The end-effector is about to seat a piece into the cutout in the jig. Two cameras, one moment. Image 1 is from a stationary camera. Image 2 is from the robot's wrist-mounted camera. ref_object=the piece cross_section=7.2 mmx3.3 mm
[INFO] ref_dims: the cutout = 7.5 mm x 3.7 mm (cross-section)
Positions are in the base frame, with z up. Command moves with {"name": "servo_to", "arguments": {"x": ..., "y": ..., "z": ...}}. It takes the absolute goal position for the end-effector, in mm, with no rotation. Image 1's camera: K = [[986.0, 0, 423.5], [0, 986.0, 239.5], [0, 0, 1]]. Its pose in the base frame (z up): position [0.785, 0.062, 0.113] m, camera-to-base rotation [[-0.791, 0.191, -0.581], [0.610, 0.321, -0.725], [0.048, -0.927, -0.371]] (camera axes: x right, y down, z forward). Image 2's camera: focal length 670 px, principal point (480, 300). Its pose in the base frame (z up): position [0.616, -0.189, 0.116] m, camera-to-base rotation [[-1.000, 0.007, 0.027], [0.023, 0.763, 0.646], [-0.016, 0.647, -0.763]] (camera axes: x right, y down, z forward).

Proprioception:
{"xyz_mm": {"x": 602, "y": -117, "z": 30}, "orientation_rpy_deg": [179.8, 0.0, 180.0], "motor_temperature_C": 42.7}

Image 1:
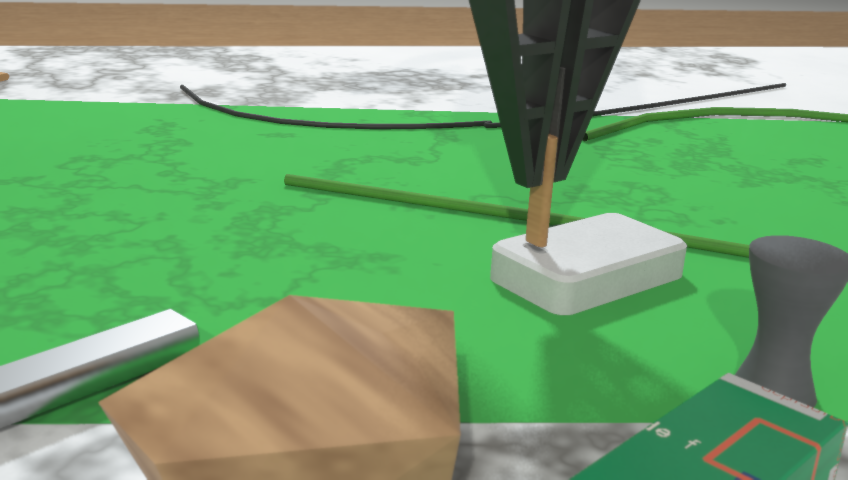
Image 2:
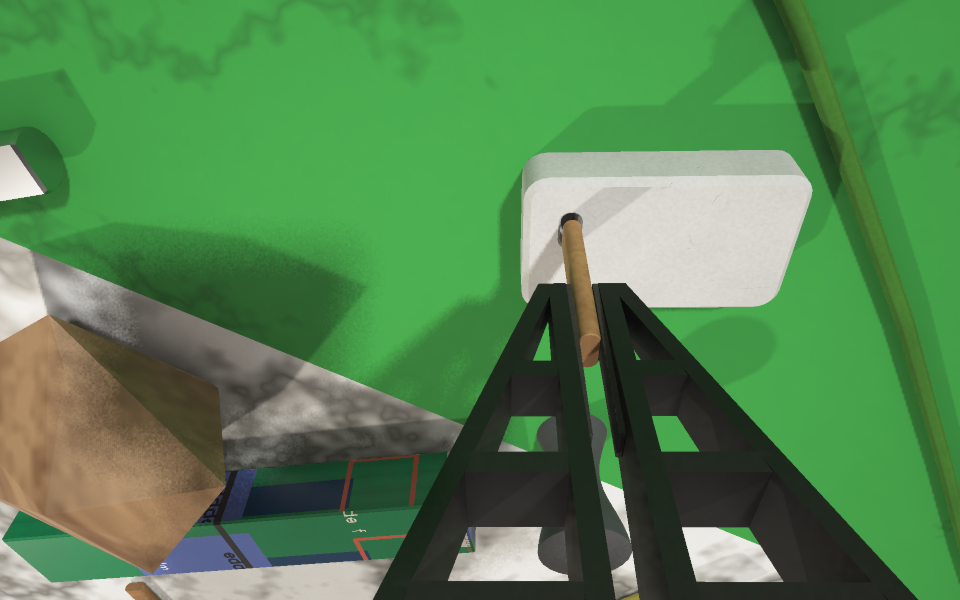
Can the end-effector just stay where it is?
{"name": "servo_to", "arguments": {"x": 602, "y": -117, "z": 30}}
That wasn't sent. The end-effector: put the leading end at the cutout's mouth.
{"name": "servo_to", "arguments": {"x": 602, "y": -117, "z": 29}}
